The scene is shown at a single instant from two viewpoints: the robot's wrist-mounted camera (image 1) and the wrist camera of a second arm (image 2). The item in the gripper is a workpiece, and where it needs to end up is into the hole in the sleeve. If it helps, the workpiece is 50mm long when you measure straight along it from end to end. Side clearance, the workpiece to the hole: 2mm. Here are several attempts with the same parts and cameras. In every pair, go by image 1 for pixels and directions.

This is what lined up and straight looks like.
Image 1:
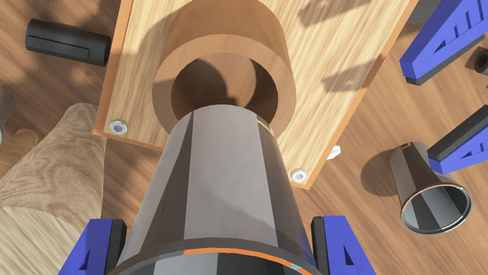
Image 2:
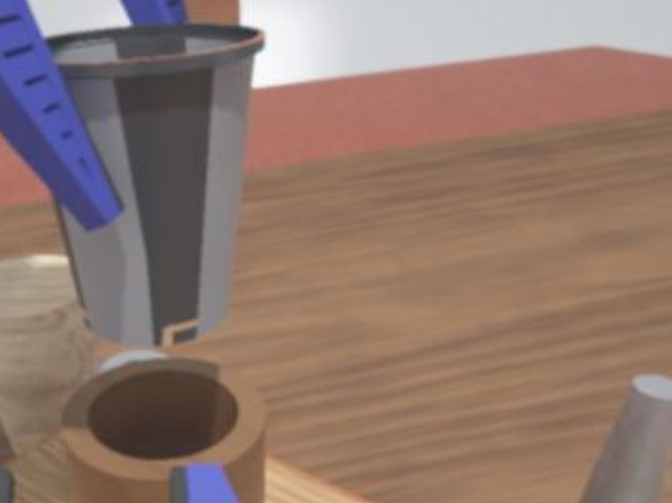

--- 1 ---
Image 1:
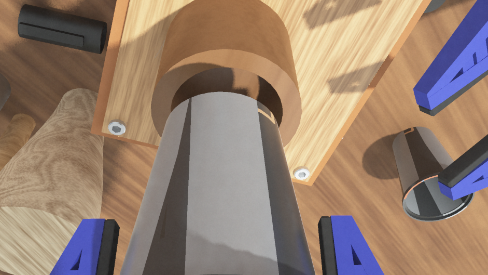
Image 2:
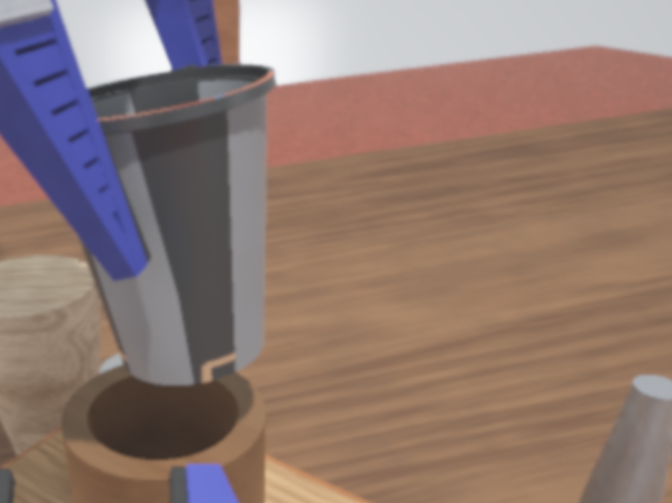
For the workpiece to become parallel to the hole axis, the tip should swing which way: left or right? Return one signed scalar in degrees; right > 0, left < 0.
0.4

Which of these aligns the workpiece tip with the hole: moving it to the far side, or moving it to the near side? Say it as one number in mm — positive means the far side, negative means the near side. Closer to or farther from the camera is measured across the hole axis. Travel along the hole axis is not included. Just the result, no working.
7
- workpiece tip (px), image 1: [222, 133]
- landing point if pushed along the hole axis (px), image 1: [223, 95]

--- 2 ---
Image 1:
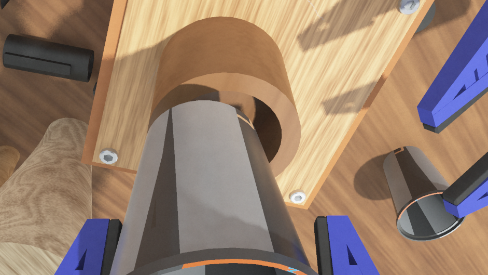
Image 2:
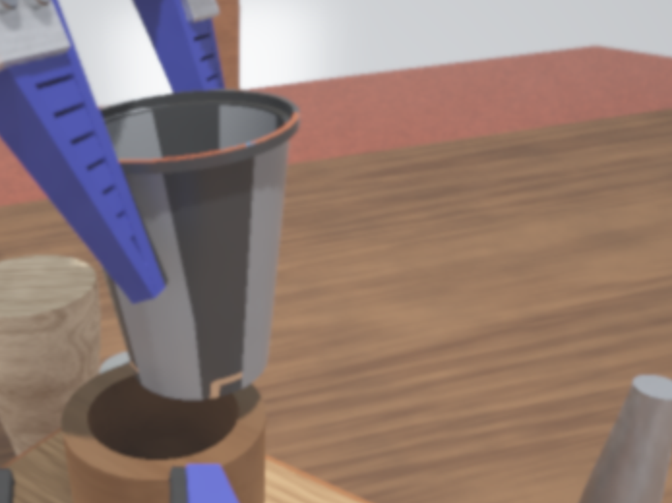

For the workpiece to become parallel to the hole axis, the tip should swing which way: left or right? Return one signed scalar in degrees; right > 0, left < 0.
2.9

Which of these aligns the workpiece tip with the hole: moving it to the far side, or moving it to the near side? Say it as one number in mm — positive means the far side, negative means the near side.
7
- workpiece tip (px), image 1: [202, 145]
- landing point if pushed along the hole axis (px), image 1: [202, 121]

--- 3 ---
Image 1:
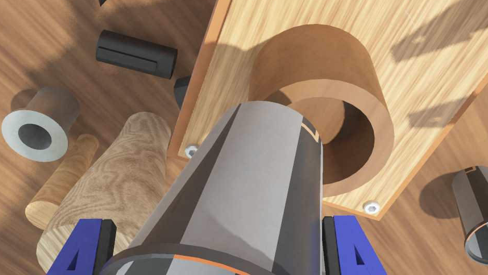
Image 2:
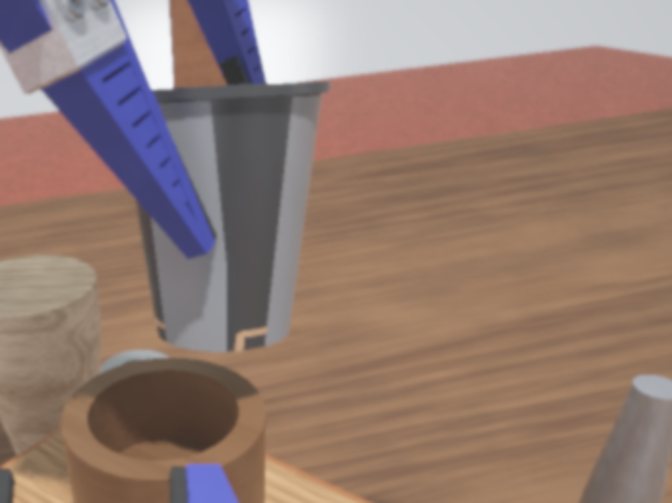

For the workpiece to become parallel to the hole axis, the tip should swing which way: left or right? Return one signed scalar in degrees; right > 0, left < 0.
-10.8

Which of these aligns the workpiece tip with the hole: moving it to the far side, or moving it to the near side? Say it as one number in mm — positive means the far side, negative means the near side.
10
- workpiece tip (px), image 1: [267, 146]
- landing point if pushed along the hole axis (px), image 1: [268, 116]

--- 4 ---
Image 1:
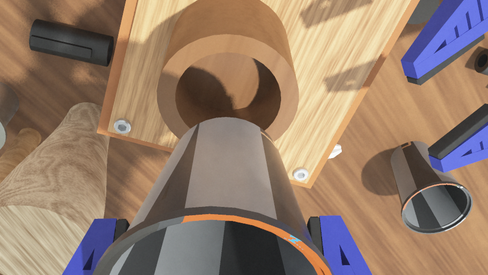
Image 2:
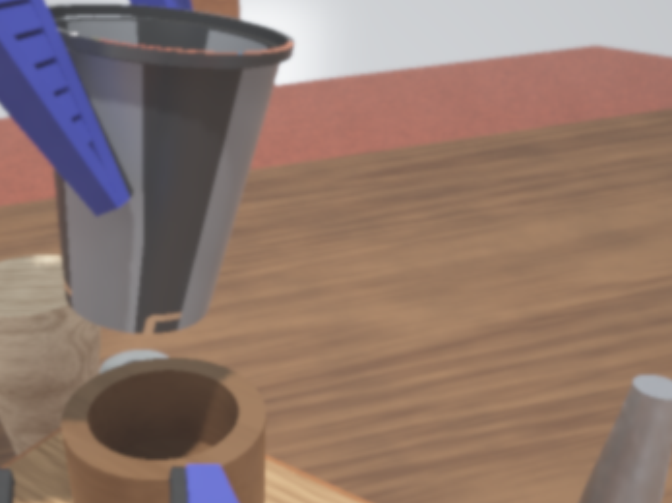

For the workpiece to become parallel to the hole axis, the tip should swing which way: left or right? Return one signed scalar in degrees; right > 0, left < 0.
-1.7

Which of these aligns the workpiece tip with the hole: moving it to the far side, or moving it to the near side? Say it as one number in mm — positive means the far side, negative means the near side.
-4
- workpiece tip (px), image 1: [227, 166]
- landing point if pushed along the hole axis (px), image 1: [228, 110]
